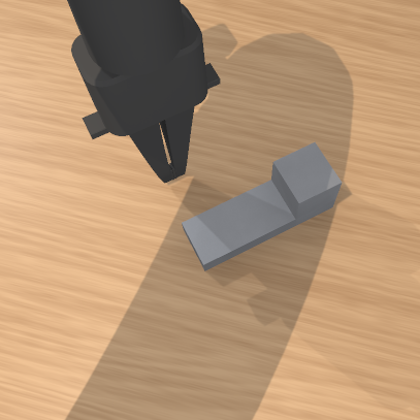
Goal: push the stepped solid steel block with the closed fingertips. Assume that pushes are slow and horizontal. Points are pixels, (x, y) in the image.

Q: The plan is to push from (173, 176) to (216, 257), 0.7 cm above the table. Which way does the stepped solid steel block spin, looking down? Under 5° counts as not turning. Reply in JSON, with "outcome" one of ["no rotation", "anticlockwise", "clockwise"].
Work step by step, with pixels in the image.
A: In the image, it goes mostly down.
The center of mass is at (275, 202). Projected to the push's height, it's at (275, 207).
The push's line passes left of the center of mass.
Pushing down, left of the center of mass, turns it counterclockwise.
Answer: {"outcome": "anticlockwise"}
